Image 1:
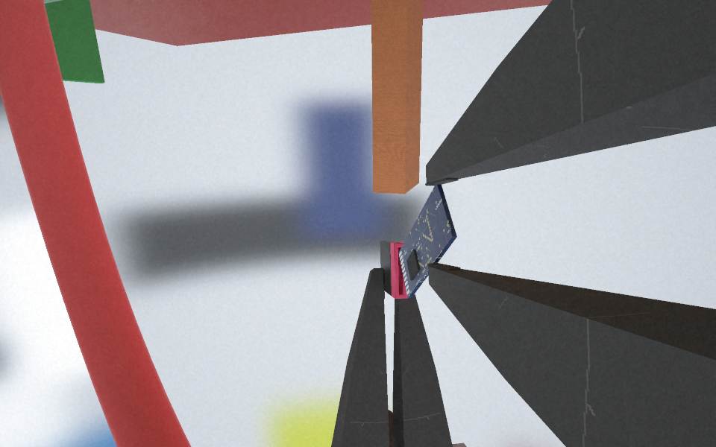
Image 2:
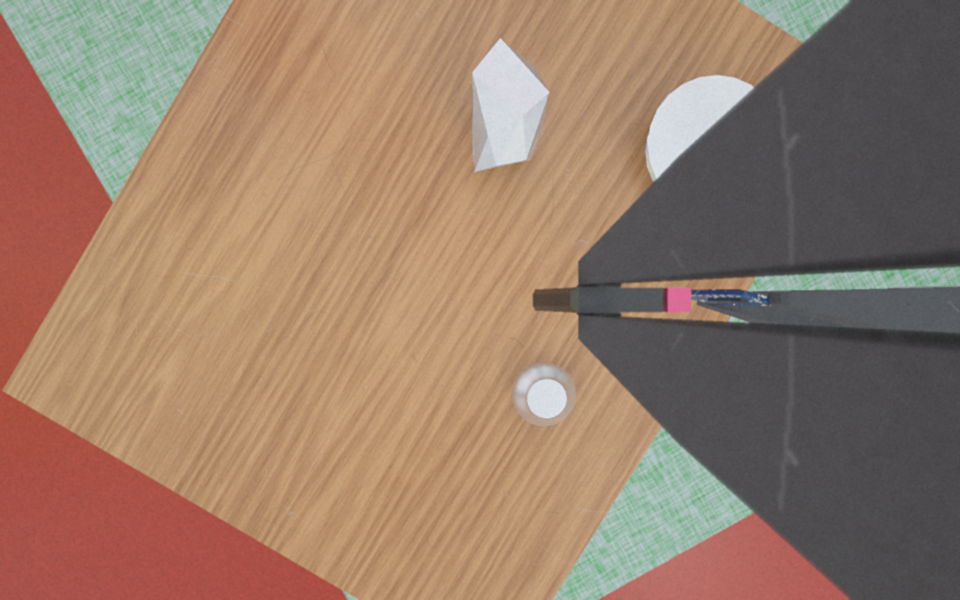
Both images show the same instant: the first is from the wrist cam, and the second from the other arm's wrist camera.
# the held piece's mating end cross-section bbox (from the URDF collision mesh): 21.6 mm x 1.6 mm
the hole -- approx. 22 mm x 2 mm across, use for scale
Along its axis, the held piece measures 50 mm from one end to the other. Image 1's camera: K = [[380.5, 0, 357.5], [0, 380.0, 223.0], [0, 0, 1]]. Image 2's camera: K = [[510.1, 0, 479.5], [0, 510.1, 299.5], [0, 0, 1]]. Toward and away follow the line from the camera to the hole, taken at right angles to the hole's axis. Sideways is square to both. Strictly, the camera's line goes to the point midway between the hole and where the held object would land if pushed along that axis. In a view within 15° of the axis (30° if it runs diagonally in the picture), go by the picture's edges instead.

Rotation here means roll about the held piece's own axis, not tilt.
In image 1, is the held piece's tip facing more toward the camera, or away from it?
Away
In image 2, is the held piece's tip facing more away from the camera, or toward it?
Toward
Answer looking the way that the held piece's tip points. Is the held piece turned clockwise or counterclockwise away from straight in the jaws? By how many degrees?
1° clockwise
